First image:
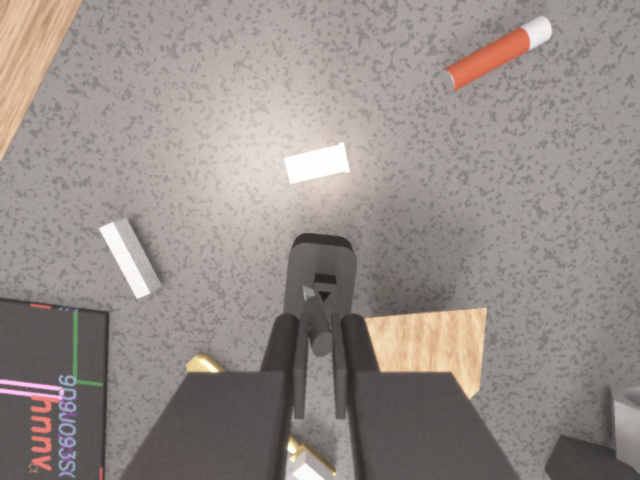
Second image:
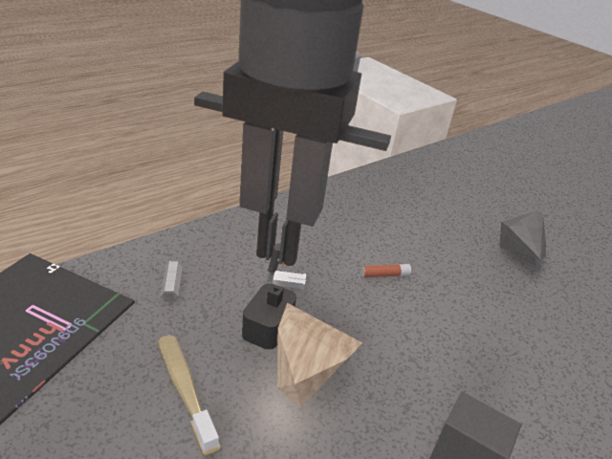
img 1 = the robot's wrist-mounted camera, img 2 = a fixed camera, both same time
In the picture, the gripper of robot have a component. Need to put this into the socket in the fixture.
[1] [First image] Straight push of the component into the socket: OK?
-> No. Swing the component's rear end 9 degrees to the left and 5 degrees toward the viewer, pivoting on its leading end. Roll it 19 degrees anticlockwise, as seen from its rear end. Shift the component 7.0 mm to the right and 3.0 mm away from the viewer. Then slide it straight in.
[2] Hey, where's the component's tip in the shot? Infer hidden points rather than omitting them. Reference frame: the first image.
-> [306, 290]
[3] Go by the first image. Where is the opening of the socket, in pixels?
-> [324, 295]
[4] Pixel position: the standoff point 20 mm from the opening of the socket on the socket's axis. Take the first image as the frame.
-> [325, 315]
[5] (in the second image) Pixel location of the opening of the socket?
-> [275, 289]
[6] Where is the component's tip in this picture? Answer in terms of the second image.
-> [269, 281]
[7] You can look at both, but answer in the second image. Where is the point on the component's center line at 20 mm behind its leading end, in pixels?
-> [274, 263]
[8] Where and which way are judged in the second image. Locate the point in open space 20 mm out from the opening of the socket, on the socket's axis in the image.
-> [277, 269]
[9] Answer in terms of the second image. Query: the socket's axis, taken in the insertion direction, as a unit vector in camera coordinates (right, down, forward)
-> [-0.11, 0.80, 0.59]
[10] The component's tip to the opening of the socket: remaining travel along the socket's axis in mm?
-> 3.3 mm
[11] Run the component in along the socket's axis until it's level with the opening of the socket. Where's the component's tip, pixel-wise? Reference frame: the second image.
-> [268, 284]
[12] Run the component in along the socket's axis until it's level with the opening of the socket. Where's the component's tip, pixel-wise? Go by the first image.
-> [306, 287]
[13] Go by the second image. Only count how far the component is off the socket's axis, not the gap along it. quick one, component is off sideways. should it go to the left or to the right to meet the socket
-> to the right
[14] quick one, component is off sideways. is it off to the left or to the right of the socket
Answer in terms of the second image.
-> to the left
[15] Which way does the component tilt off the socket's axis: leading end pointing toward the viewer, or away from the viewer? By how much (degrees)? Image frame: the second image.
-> 8 degrees away
